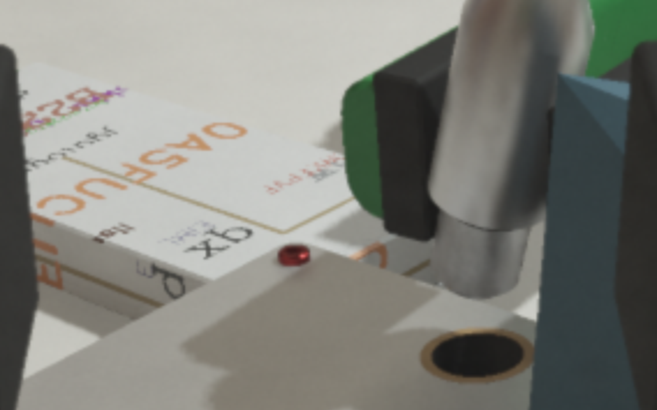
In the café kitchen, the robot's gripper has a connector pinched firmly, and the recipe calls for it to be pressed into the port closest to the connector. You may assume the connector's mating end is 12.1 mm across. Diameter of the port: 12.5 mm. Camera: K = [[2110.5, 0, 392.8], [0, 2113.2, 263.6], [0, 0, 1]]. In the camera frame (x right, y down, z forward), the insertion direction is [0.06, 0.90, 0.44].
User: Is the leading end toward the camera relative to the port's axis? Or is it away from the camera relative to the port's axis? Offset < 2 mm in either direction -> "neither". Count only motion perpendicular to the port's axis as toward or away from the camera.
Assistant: Away

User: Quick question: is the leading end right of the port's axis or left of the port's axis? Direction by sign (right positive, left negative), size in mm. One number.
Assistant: -0.2

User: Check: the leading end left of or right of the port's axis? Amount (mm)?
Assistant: 0.2 mm left

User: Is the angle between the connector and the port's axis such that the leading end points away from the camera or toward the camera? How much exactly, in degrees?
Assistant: 9.0° away

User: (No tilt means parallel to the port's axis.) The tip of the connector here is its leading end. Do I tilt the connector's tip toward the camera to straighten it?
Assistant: Yes.

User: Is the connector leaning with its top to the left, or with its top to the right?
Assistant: Top to the right

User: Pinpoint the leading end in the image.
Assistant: (472, 280)

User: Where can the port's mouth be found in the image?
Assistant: (477, 354)

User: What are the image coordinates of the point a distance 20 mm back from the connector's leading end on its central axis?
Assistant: (499, 154)

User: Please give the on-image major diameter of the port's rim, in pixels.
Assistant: 93

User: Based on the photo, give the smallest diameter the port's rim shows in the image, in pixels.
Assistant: 45

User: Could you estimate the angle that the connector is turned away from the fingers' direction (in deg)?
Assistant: 90.1

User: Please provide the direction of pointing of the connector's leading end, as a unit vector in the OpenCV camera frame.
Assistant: [-0.15, 0.81, 0.57]

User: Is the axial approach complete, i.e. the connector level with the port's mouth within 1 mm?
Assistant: No

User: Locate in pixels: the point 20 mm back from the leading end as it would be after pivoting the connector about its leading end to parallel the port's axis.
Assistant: (465, 141)

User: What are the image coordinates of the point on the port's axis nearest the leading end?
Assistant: (474, 293)

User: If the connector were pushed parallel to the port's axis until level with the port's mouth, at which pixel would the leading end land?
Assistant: (475, 341)
